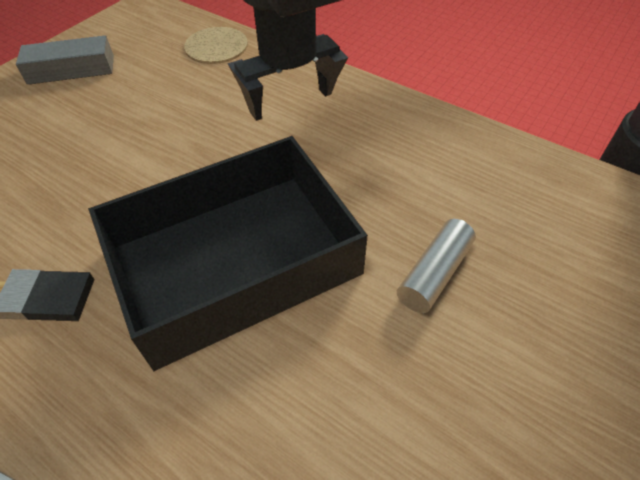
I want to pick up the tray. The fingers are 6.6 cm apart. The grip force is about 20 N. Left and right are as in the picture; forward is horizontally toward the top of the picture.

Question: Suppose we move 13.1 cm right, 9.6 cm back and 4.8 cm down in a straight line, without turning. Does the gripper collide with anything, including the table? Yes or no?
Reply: No
